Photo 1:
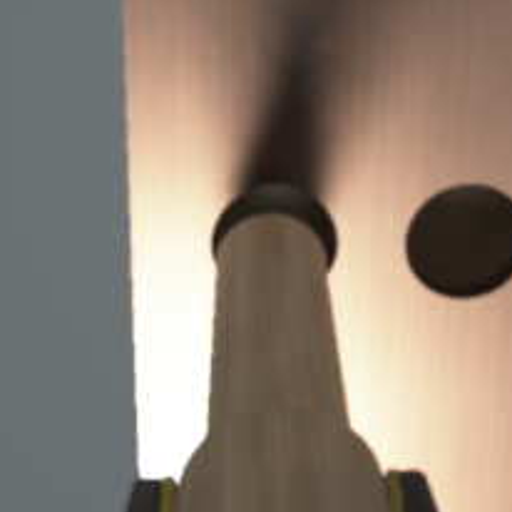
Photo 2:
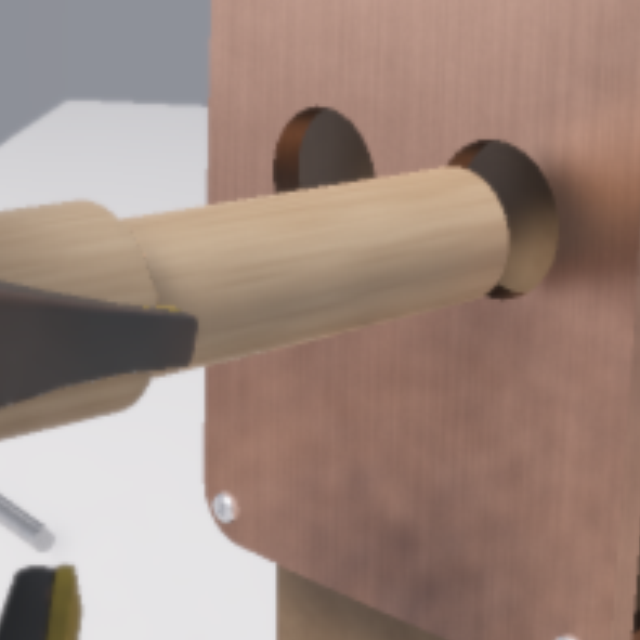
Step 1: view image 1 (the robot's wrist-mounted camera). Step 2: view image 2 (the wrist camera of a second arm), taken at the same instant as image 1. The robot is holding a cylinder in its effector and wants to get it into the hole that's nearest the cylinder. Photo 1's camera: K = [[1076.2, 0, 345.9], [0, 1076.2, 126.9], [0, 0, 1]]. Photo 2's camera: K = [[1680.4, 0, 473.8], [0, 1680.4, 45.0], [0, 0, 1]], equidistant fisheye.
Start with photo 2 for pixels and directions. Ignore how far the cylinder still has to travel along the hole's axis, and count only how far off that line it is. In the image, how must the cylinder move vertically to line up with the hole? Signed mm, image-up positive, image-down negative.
+1 mm
